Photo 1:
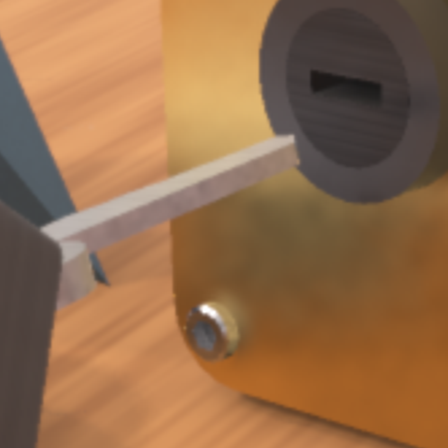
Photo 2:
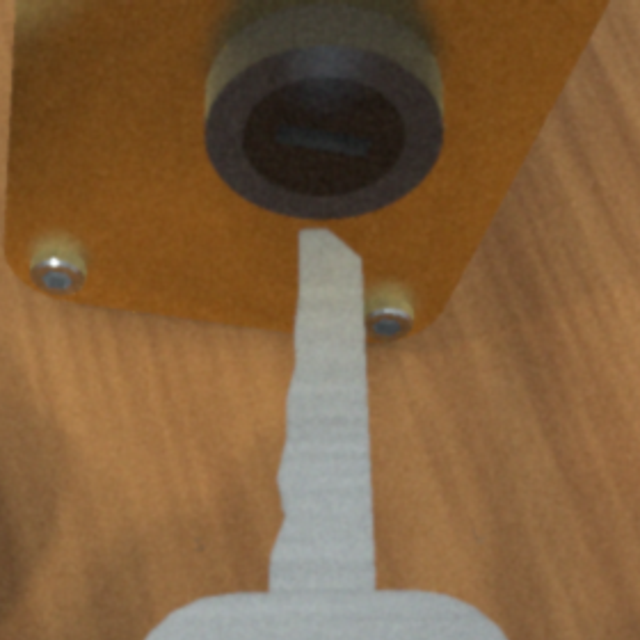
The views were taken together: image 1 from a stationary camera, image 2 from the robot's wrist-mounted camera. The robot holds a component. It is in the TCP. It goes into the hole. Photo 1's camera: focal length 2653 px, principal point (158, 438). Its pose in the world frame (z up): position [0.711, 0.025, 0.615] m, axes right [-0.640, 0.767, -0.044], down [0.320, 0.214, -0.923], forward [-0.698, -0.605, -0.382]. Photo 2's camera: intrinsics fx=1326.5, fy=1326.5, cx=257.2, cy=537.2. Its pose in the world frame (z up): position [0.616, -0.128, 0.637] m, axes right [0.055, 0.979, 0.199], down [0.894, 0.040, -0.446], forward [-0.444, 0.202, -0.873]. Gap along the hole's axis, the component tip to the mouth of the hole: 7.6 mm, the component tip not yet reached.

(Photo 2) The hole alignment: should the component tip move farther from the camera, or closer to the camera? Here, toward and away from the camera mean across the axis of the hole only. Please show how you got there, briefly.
Photo 2: leading end at (313, 237), hole at (323, 139)
Photo 1: leading end at (286, 147), hole at (346, 88)
Let g be the gap along the axis, d the offset away from photo 2's camera, and s the offset to the right in photo 2
s ≈ -0.8 mm
In photo 2 it looks 7.6 mm out along the axis: 0.72 g + 0.69 d = 7.6
In photo 1 it looks 3.0 mm across the axis (down is positive): 0.99 d + 0.15 s = 3.0
Solving: g = 7.5 mm, d = 3.2 mm
Answer: closer
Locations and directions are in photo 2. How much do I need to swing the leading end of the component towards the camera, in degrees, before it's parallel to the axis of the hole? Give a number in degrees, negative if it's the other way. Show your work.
If it were straight, the component would be seen about 50° from end-on
It's seen about 52° from end-on
Its back end leans 52 - 50 = 2° farther from the camera, so its leading end points closer to the camera
Answer: -2
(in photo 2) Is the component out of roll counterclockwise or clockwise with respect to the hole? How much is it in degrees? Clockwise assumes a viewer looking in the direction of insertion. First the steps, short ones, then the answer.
Across its leading end, its midline runs from (299, 237) to (327, 236)
Matched to the hole, that would run from (300, 235) to (326, 238)
So it's rolled about 14° counterclockwise
Answer: counterclockwise, 14°
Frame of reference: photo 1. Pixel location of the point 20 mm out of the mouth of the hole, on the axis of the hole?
(179, 144)
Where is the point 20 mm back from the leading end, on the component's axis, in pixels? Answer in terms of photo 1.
(118, 216)
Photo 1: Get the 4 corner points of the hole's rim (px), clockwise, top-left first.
(310, 69), (382, 83), (382, 108), (311, 93)
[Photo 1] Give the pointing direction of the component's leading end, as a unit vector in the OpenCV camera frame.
[0.67, -0.34, 0.66]
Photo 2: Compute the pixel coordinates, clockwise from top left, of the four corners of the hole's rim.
(280, 123), (372, 138), (365, 156), (274, 141)
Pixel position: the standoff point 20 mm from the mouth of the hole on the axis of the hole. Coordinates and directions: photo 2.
(323, 338)
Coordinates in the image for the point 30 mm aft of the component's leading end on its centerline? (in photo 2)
(321, 572)
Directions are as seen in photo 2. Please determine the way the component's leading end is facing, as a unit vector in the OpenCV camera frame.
[0.00, -0.91, 0.42]
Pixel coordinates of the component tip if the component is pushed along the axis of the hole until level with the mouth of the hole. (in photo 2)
(313, 166)
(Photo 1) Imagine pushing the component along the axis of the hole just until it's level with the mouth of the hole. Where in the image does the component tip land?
(346, 126)
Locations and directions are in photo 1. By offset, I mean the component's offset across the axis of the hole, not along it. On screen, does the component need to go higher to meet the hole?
Yes
